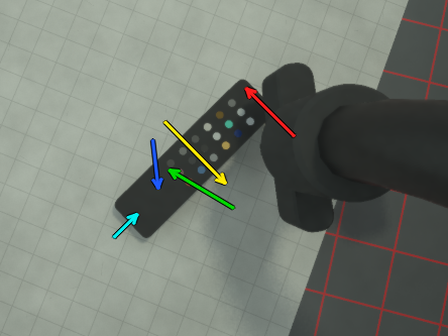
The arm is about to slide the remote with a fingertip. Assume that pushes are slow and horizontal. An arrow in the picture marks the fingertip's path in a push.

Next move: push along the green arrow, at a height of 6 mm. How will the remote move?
It slides, and turns clockwise by about 25° (seen from above).
